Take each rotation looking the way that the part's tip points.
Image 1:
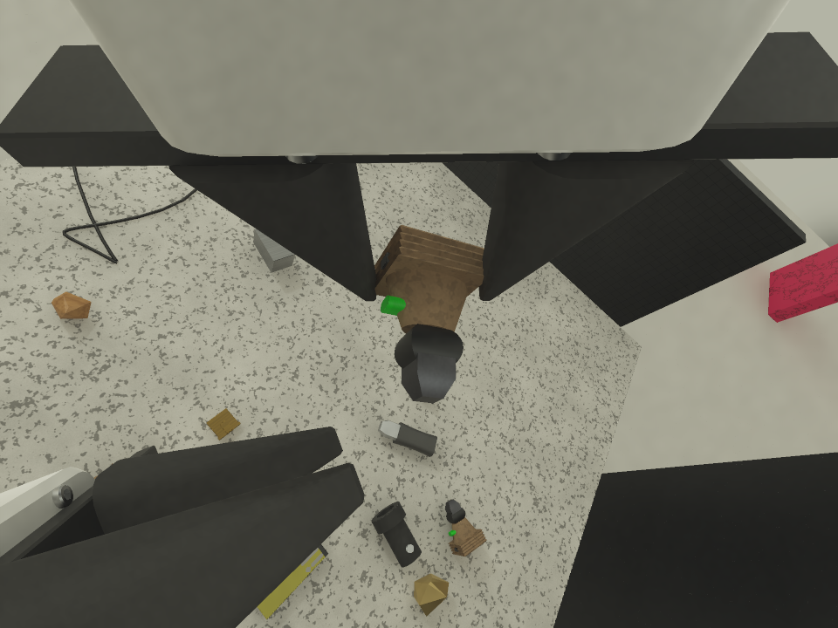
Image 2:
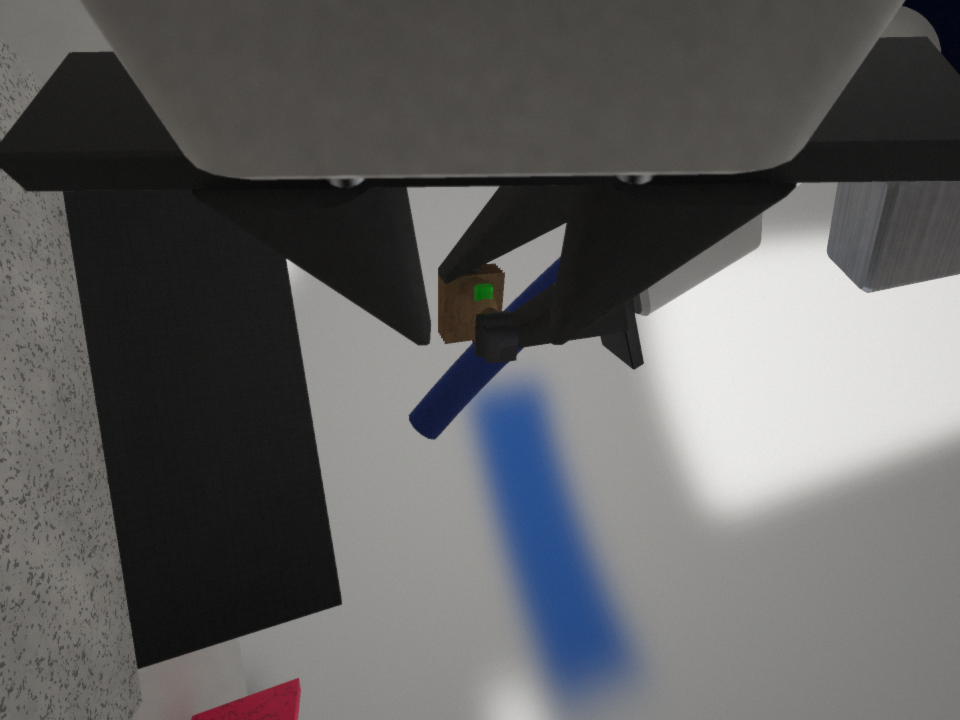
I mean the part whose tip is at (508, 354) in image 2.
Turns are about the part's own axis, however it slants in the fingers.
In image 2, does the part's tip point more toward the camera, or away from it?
toward
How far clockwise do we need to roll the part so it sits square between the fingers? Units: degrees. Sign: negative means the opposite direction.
25
